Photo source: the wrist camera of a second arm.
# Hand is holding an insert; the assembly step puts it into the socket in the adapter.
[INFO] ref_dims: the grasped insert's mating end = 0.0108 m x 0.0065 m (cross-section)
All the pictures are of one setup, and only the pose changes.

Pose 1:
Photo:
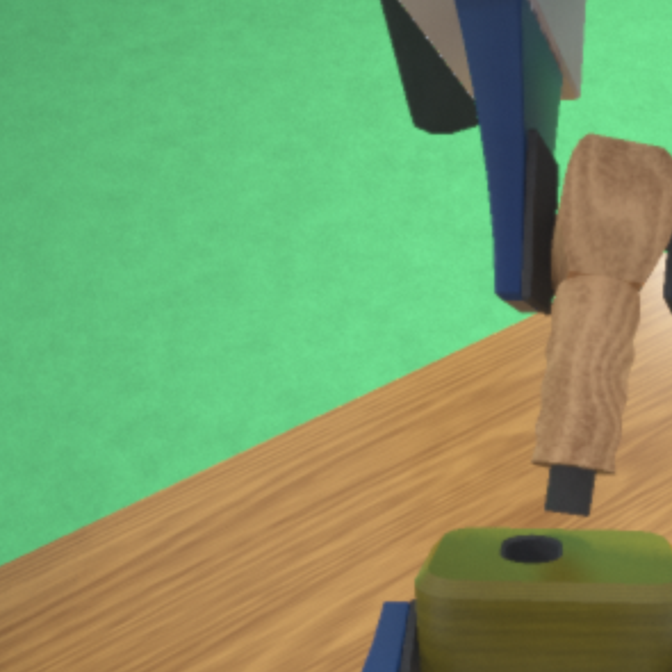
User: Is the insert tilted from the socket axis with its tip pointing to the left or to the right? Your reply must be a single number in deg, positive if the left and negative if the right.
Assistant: 7

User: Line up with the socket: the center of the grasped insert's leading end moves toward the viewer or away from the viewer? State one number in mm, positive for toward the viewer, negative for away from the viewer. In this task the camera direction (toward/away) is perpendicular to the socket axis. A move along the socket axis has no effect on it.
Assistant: 1.8

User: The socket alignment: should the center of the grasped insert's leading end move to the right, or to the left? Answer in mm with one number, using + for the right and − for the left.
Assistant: -5.0

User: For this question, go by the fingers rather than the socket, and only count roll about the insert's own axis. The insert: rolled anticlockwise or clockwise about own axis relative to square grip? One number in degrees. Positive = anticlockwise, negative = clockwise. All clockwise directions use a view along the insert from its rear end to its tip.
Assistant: 19

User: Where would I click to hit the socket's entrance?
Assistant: [531, 548]

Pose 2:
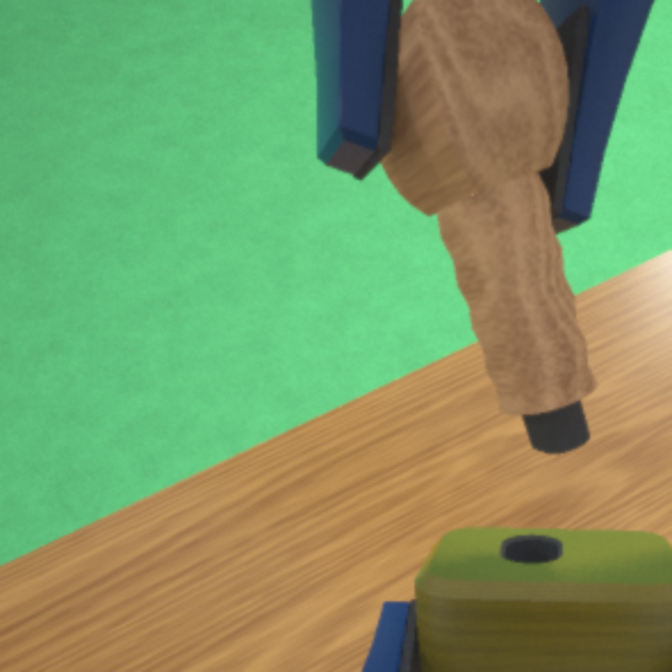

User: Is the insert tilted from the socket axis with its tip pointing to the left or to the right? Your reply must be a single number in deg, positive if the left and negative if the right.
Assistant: -18

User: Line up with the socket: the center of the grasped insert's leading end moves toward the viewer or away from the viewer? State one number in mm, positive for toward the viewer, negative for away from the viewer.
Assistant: -0.2

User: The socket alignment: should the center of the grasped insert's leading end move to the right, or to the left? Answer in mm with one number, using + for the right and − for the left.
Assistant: -4.0

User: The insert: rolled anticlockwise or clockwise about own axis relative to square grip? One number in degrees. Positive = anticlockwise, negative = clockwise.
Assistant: -1

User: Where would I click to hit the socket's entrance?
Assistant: [531, 548]

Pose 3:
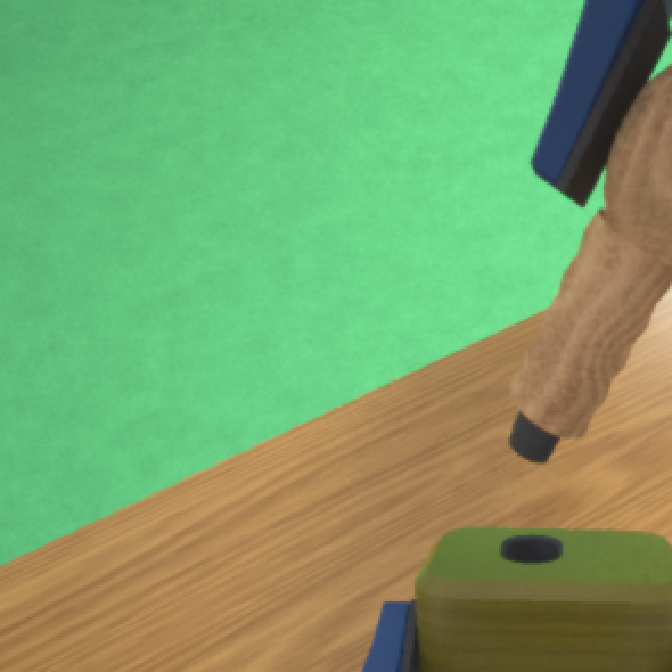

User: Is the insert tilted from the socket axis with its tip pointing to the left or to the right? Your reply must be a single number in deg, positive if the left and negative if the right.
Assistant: 26

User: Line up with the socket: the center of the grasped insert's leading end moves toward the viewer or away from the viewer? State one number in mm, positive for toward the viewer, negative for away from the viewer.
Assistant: 6.3

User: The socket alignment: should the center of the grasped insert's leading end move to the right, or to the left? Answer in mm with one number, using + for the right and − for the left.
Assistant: 0.5

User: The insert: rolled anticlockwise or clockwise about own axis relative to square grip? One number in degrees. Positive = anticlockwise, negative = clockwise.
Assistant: 17

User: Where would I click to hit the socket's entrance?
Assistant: [531, 548]

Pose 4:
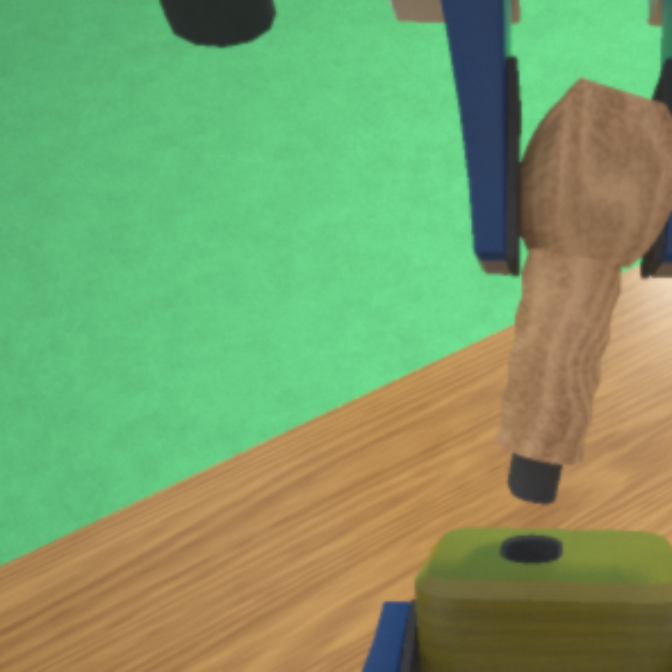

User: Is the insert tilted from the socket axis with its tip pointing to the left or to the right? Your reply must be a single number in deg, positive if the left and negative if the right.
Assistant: 10

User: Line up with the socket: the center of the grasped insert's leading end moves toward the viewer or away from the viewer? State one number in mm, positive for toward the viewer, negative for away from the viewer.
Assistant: 1.5

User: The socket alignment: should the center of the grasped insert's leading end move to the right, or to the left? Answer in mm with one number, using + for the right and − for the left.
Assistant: 0.2

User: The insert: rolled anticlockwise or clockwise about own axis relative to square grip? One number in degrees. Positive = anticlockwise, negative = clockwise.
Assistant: 11

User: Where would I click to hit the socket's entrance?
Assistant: [531, 548]

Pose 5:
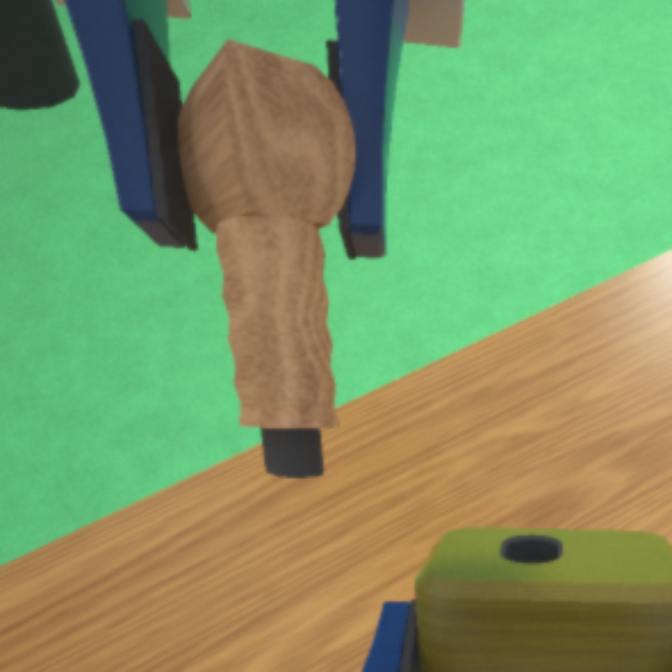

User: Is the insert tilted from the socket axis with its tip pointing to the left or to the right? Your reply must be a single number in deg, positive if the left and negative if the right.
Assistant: 1

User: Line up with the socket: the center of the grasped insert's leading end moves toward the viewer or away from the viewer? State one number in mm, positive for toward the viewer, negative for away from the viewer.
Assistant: 6.4

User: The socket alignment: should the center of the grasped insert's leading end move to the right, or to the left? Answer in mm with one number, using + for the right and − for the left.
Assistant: 33.1

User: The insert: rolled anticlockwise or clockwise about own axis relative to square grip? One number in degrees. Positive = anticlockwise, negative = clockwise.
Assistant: 28

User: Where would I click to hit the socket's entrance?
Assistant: [531, 548]

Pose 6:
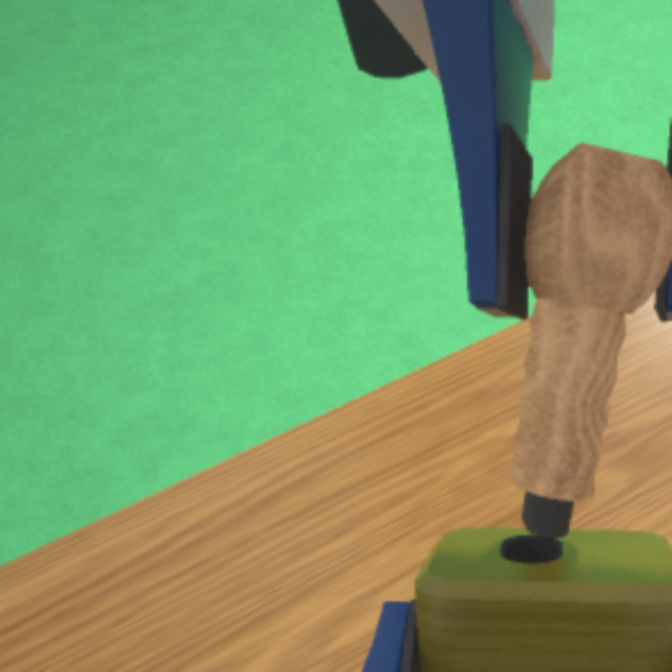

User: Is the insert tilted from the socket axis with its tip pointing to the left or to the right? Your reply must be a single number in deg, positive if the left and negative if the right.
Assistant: 8

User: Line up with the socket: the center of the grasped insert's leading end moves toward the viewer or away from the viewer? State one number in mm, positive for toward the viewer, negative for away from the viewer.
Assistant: 2.7

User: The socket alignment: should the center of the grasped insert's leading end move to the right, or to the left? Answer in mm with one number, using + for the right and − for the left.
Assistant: -1.8

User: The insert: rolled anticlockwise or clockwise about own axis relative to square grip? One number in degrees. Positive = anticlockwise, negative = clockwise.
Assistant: 23

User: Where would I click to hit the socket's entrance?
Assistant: [531, 548]
